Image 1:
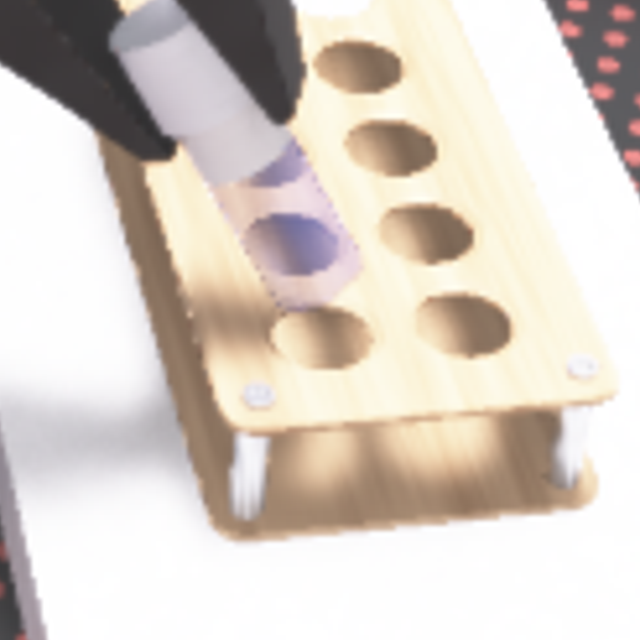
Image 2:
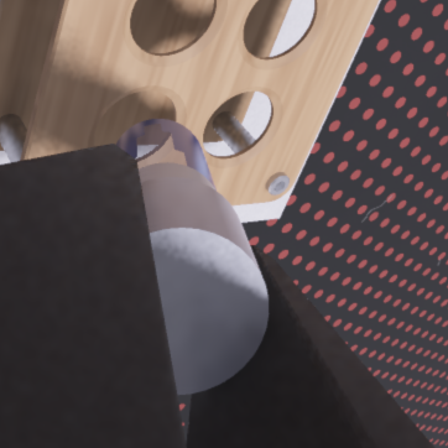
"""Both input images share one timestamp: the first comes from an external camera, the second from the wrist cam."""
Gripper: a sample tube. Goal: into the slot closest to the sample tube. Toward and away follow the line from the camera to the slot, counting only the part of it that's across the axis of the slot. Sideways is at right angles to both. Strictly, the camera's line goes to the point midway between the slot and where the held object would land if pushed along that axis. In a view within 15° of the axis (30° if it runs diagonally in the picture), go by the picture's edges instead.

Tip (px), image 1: (321, 284)
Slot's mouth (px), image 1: (323, 332)
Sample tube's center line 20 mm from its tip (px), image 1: (255, 170)
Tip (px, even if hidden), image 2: (157, 161)
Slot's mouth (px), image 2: (138, 131)
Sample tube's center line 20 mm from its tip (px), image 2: (164, 209)
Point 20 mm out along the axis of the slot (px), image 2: (198, 213)
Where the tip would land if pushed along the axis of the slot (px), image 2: (133, 129)
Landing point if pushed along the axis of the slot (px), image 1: (315, 330)
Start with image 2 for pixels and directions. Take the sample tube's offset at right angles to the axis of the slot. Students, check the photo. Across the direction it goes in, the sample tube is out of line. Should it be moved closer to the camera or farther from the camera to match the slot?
Farther
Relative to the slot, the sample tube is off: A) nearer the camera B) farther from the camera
A
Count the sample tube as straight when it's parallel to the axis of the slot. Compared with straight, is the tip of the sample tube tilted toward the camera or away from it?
The tip is tilted 32.7° away from the camera.
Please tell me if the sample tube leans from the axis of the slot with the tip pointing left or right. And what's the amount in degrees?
8.0° right
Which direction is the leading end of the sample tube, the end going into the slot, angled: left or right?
right
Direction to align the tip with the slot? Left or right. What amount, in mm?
0.4 mm right
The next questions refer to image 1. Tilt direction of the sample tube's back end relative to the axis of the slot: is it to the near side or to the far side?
Far side
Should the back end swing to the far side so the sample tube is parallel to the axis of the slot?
No
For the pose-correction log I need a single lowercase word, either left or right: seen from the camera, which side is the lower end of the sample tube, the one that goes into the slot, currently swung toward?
right
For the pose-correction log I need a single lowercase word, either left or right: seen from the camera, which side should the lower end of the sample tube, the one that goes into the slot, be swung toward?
left
